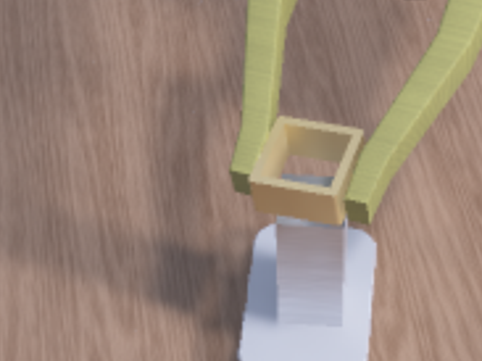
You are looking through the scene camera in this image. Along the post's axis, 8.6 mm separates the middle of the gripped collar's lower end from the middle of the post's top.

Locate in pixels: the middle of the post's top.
(312, 200)
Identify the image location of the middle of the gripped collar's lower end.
(311, 185)
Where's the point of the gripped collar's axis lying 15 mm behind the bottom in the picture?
(307, 157)
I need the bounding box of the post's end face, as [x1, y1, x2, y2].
[275, 173, 349, 228]
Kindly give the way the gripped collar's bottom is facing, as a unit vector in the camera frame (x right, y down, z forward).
[0.10, 0.63, 0.77]
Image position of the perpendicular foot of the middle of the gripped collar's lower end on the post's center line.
(312, 185)
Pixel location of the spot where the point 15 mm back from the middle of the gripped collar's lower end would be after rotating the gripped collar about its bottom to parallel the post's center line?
(311, 157)
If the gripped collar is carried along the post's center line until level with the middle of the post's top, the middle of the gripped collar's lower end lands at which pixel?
(311, 201)
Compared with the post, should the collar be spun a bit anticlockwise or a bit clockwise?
anticlockwise
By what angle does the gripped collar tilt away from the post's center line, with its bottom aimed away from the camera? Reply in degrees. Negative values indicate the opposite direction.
0
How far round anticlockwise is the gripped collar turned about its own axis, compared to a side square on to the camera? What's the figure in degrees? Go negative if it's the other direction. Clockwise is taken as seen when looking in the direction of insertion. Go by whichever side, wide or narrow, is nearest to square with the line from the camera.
-25
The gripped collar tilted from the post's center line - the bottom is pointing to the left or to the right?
Right
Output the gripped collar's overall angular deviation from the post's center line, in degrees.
6 deg
